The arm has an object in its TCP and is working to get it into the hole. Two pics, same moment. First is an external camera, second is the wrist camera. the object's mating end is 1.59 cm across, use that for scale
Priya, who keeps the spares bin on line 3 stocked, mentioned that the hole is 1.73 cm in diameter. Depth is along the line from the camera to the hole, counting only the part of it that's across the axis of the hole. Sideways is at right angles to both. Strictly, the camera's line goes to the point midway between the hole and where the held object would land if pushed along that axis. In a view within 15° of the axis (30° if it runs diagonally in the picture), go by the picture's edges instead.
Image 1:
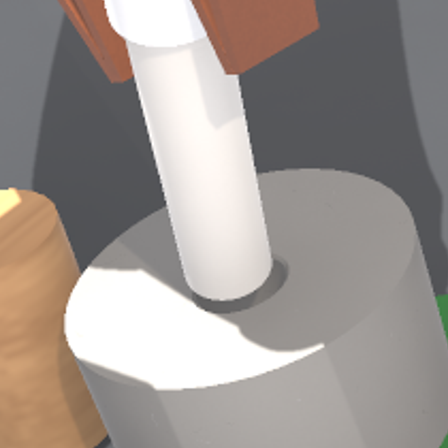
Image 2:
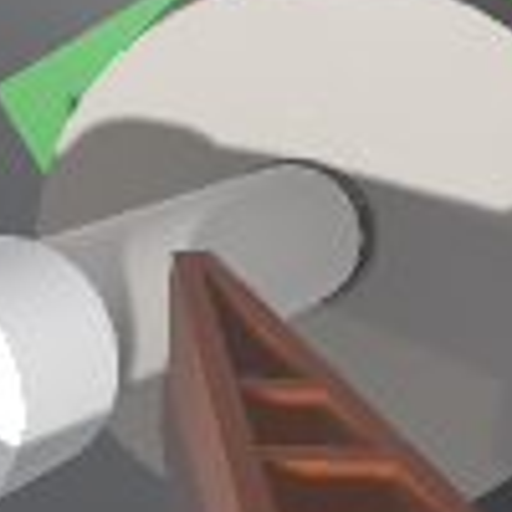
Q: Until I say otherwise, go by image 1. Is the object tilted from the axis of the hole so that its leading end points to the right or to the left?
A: Left
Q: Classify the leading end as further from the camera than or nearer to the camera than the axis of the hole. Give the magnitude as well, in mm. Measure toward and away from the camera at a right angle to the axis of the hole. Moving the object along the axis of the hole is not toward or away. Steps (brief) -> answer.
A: Image 1: leading end at (229, 269), hole at (240, 281)
Image 2: leading end at (294, 233), hole at (296, 236)
Let g be the gap along the axis, d the offset away from image 1's camera, and s the offset to the right in image 1
s ≈ -1.2 mm
In image 1 it looks 2.8 mm out along the axis: 0.84 g + 0.55 d = 2.8
In image 2 it looks -0.3 mm across the axis (right is positive): 0.91 d - 0.41 s = -0.3
Solving: g = 3.9 mm, d = -0.9 mm
Final answer: 0.9 mm nearer
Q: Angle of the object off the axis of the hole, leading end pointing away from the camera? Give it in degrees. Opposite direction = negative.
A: 17
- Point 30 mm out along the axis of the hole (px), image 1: (192, 147)
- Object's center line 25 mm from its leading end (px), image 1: (208, 177)
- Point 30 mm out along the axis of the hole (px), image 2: (274, 320)
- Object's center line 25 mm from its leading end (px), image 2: (206, 270)
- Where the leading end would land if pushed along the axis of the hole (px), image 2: (297, 224)
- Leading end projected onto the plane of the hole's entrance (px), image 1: (235, 286)
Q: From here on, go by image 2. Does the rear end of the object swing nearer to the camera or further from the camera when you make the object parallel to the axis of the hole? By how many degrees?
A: 2° further
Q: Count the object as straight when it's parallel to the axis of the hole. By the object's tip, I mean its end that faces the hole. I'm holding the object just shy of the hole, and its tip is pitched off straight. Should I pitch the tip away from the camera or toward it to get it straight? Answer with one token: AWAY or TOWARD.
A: TOWARD
